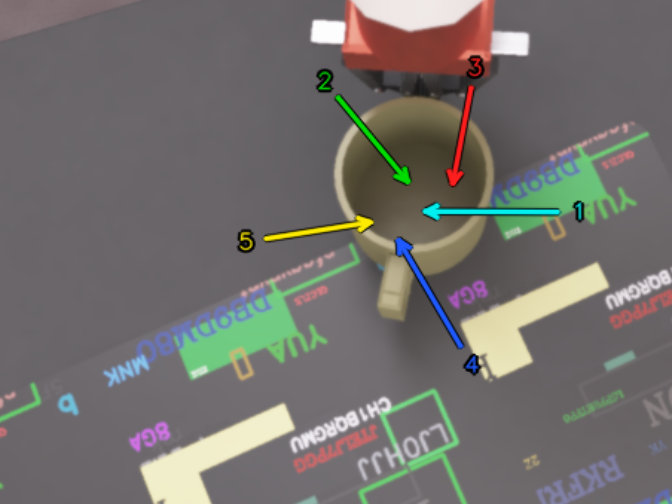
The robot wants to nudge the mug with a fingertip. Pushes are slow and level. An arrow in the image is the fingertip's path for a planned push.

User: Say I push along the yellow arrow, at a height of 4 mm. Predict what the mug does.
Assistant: It slides along with almost no turn.

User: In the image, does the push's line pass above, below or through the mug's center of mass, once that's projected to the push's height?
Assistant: Through it

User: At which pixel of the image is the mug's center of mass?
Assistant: (414, 204)

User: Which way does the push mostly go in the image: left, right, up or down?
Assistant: right

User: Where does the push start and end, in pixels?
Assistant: From (266, 238) to (370, 222)
